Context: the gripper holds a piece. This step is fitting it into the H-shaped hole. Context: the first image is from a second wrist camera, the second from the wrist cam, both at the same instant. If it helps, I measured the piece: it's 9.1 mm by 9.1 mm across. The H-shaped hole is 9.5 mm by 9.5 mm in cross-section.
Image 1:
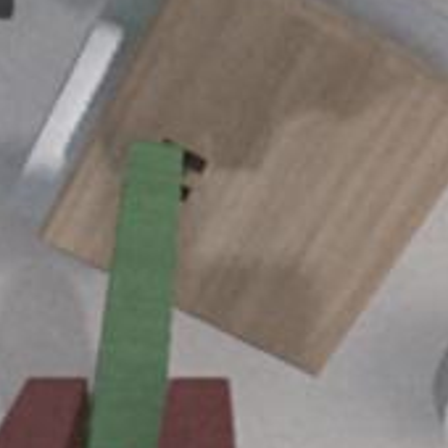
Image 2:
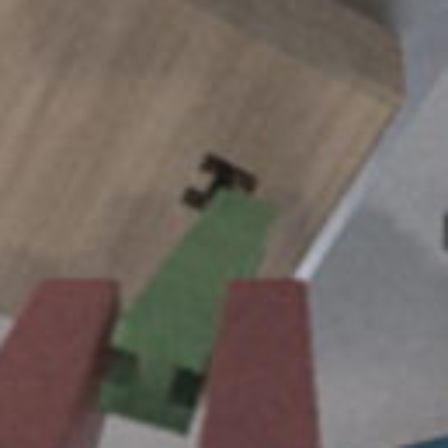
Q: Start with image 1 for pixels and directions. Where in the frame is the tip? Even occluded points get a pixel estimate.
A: [153, 159]
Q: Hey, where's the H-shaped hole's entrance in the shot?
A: [173, 171]
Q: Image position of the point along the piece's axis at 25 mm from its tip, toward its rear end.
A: [143, 253]
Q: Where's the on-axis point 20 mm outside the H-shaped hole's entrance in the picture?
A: [162, 210]
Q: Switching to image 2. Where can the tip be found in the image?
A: [241, 225]
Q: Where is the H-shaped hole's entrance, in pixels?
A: [221, 191]
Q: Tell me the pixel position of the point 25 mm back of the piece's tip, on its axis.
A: [217, 267]
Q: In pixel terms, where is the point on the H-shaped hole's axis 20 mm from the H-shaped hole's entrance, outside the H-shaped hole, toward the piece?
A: [206, 263]
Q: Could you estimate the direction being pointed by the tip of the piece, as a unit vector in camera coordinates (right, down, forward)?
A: [0.03, -0.04, 1.00]
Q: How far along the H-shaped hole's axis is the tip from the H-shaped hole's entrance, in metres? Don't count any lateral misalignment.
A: 0.004 m
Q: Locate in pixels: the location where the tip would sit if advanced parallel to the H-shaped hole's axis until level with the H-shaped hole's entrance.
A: [244, 212]
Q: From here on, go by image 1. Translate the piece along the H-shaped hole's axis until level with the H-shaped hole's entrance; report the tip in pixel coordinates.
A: [155, 153]
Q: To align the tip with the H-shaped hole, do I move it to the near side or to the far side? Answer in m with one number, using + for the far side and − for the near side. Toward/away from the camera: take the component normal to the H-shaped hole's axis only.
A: 0.002
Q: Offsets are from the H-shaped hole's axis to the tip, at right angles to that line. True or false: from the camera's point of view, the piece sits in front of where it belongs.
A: True
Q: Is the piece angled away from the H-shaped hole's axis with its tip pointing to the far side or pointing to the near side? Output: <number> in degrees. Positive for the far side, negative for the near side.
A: -16.7
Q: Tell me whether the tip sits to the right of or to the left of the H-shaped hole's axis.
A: Left
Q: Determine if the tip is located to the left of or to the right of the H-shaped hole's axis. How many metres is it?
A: Left, 0.004 m
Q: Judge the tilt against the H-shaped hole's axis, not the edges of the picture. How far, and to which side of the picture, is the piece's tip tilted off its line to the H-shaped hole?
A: 7.4° to the left
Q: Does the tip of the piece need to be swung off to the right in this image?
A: Yes.
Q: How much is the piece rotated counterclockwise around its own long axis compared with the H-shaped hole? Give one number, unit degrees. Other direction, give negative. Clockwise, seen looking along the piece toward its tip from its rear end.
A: 13.5
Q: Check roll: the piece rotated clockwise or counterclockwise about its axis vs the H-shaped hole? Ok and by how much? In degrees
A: Counterclockwise, 13.5 deg
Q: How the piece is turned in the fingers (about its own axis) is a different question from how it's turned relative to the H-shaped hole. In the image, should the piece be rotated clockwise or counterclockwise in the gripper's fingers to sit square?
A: counterclockwise
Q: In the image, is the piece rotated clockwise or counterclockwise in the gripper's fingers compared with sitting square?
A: clockwise
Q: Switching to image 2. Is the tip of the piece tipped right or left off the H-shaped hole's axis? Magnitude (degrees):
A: Right, 5.3 deg
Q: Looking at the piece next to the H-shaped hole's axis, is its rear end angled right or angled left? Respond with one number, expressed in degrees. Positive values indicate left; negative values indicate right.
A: 5.3
